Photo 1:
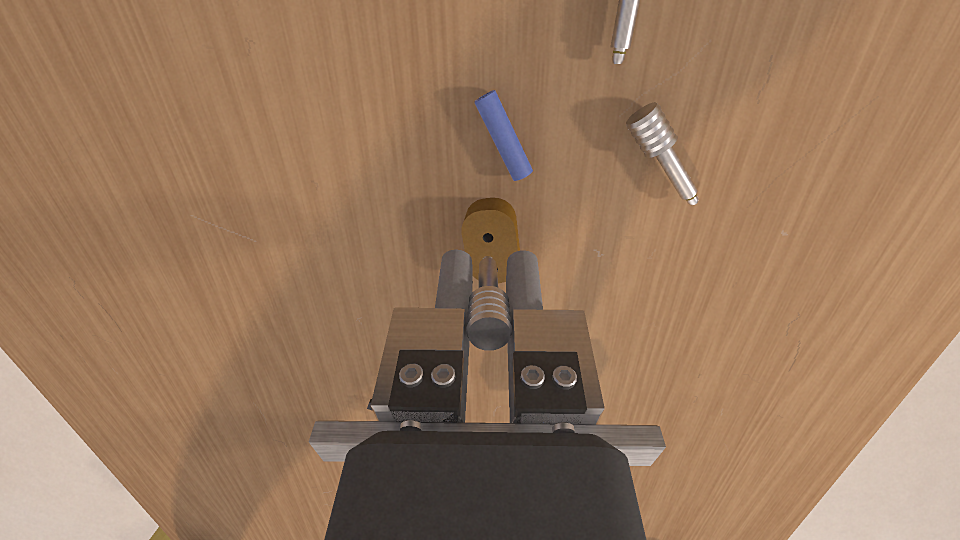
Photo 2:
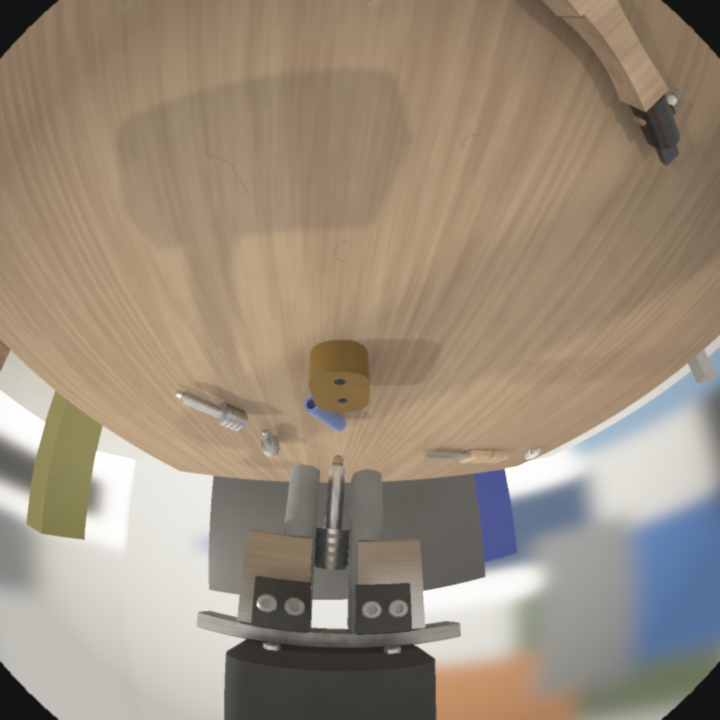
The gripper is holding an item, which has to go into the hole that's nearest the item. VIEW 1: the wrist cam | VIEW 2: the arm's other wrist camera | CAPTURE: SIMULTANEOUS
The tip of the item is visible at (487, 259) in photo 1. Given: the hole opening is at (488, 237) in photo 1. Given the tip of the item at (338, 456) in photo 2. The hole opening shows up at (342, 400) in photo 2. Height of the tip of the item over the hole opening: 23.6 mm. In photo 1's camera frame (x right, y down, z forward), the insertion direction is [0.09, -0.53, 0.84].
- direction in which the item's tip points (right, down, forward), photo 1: [-0.01, -0.51, 0.86]
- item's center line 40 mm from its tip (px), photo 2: (331, 554)
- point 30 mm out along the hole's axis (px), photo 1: (481, 274)
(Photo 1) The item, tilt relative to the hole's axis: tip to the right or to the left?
left
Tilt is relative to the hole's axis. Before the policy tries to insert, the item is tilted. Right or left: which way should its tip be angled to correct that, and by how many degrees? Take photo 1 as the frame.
Right, 5 degrees
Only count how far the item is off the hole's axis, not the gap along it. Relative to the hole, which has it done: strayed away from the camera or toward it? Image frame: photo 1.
toward
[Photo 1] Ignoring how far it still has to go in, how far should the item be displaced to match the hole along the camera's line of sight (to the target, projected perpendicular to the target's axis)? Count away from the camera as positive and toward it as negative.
+3 mm
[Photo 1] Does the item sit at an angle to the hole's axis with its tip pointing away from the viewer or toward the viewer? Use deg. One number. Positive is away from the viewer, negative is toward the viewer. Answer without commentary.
2
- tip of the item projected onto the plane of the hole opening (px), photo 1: (492, 232)
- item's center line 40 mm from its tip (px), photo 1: (489, 323)
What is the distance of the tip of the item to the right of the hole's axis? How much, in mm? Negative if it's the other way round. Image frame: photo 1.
1
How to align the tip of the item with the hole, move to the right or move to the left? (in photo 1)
left
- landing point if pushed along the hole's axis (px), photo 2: (337, 403)
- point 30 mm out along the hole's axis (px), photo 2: (344, 470)
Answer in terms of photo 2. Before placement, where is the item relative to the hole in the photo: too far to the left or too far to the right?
It's too far to the left.
